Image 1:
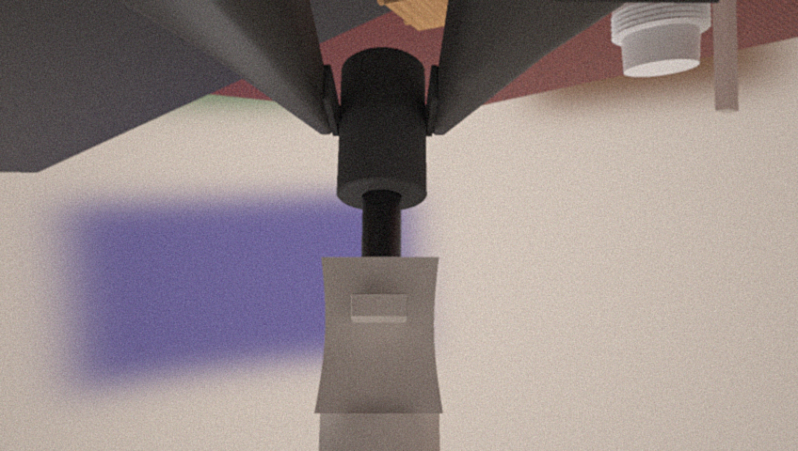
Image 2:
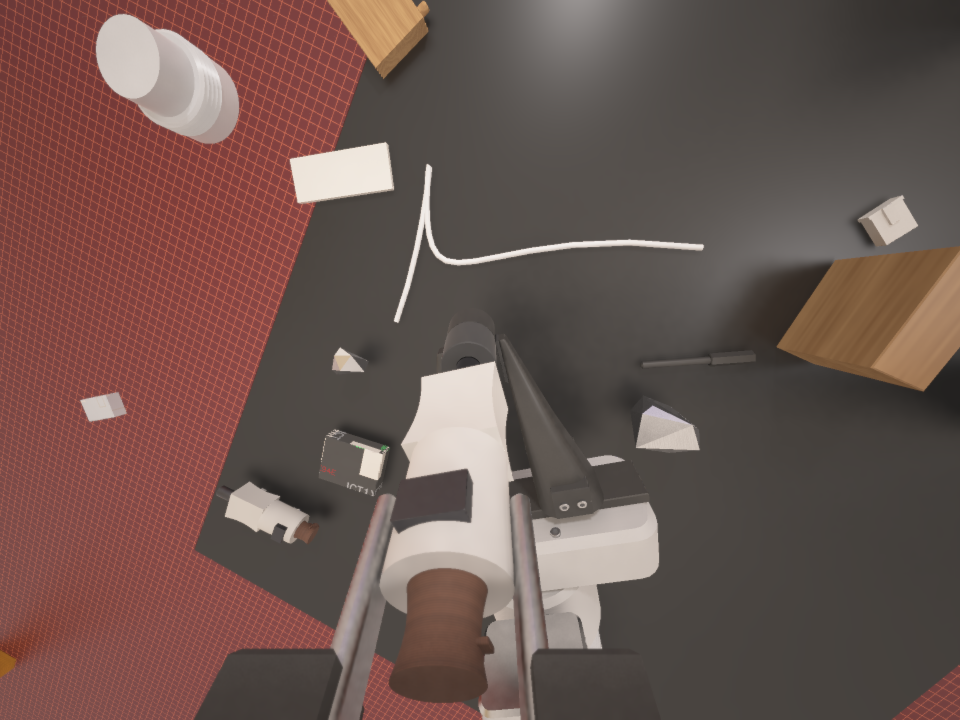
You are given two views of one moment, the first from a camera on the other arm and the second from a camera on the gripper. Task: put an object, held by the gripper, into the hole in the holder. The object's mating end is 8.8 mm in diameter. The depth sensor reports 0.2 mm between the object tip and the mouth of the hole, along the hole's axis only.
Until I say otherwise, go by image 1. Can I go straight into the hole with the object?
Yes. It's lined up and straight, so guide it straight in.

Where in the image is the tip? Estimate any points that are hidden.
x=381, y=197

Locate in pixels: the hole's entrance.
x=381, y=196

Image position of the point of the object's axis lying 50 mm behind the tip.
x=379, y=433

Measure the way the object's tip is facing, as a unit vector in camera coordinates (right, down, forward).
[0.00, -0.95, 0.31]

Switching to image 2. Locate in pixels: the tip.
x=468, y=367

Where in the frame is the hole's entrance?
x=468, y=367

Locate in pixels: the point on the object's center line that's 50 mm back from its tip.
x=458, y=475

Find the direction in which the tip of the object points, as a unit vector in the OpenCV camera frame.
[0.01, -0.51, 0.86]

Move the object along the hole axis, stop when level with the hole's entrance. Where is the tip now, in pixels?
x=468, y=367

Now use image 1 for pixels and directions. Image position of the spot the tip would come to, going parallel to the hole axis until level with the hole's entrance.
x=381, y=196
